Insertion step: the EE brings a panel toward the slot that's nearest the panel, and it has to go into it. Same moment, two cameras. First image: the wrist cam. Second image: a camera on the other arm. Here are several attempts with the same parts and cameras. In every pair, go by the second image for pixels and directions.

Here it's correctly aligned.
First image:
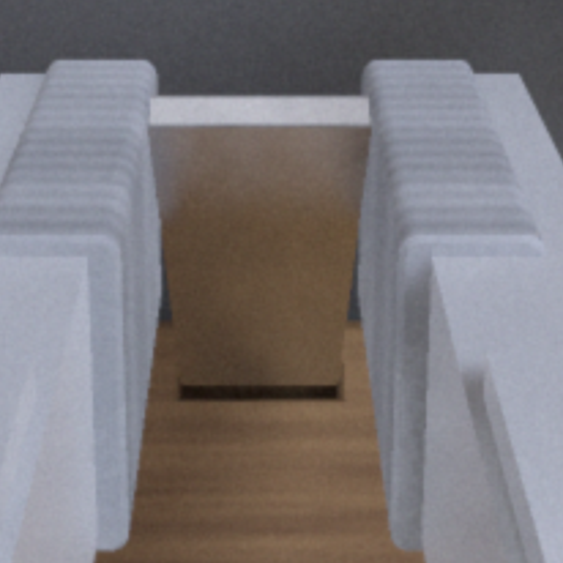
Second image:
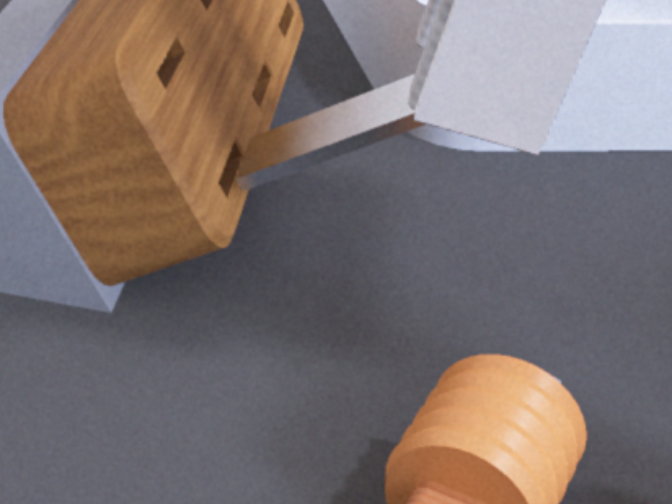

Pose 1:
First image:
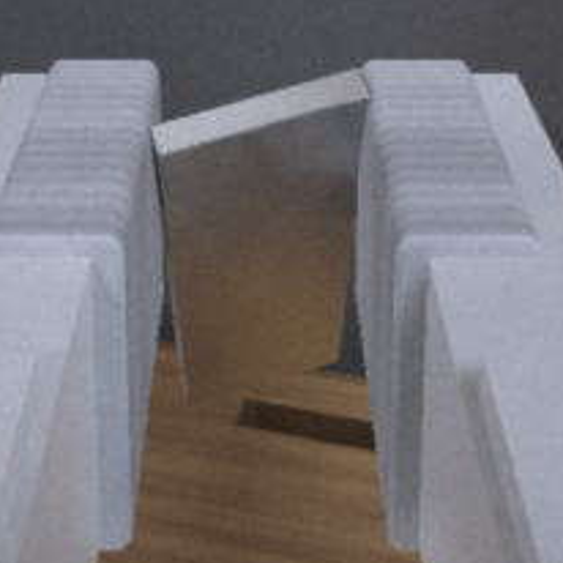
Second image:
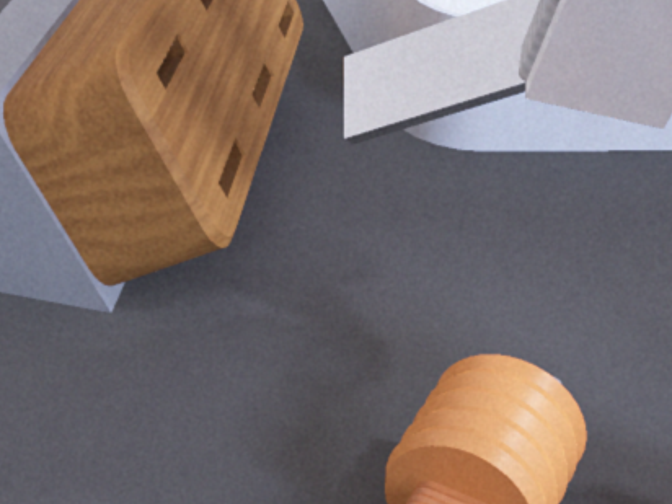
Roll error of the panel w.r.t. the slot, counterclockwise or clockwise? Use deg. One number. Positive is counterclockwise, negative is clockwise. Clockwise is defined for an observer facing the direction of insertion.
+33
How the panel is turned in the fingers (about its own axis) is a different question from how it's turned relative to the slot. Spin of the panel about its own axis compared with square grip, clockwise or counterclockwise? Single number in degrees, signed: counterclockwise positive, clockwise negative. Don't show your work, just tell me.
+18
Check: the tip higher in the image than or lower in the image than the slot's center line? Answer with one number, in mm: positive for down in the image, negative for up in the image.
-5.0
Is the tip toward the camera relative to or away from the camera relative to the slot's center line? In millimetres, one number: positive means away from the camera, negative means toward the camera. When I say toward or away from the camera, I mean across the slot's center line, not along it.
-2.2
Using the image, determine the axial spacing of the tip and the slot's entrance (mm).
30.3 mm

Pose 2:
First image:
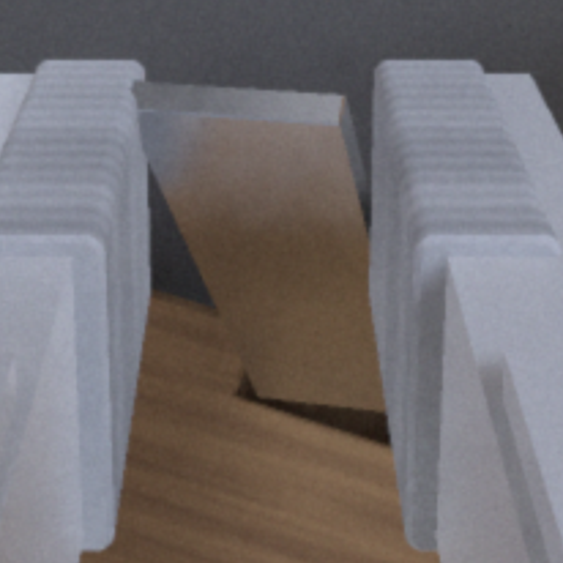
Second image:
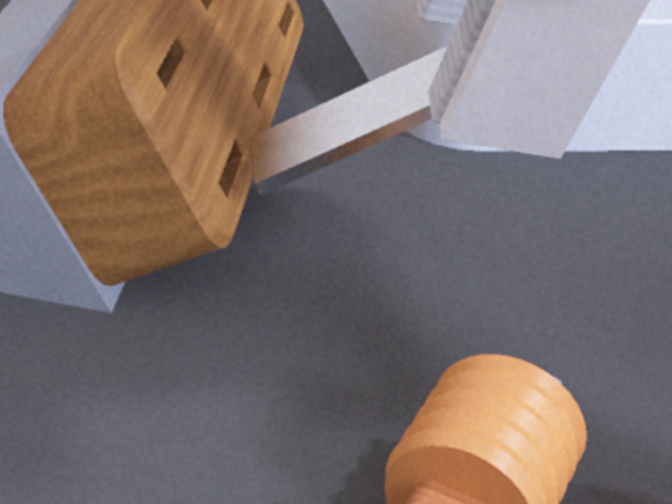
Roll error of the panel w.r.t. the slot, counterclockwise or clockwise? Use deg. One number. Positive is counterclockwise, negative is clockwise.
+8
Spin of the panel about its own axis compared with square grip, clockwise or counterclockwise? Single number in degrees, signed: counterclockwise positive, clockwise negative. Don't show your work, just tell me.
-11
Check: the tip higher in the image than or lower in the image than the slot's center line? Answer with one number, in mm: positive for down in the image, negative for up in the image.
+1.1
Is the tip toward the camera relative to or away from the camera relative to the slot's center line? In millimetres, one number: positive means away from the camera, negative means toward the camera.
-2.1
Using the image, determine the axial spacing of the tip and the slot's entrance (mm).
5.9 mm

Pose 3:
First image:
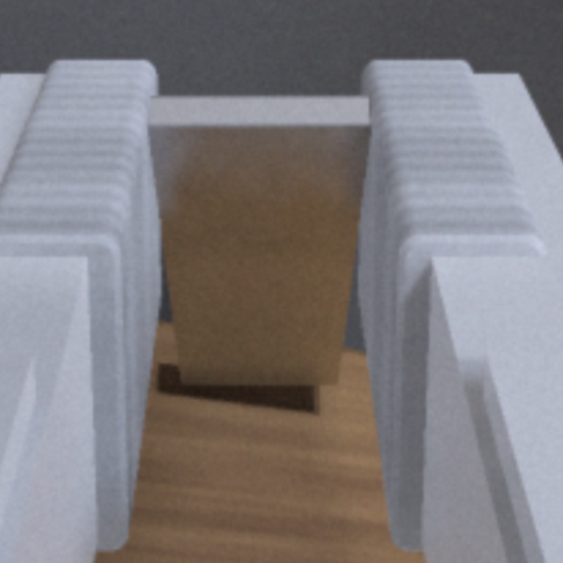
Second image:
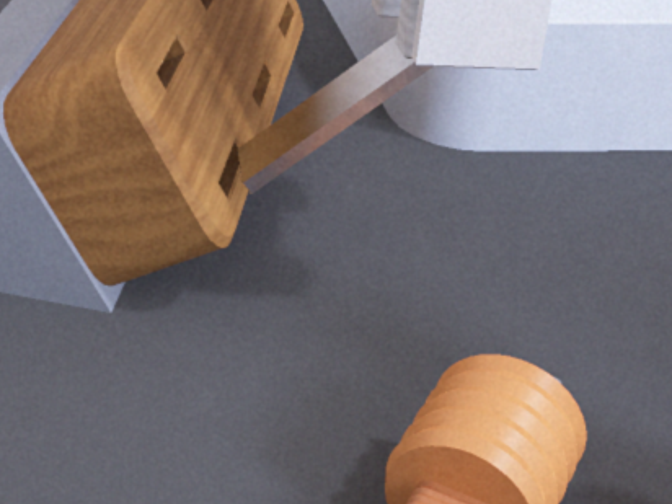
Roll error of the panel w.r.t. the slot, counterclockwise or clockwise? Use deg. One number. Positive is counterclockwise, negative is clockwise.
+2
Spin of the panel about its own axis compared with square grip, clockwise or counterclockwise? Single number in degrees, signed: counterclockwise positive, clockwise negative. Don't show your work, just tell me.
0
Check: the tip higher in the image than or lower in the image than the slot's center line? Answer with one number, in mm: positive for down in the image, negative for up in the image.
+1.3
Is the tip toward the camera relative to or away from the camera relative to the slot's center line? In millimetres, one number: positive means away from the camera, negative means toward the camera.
-1.8
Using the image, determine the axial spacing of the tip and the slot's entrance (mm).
2.9 mm
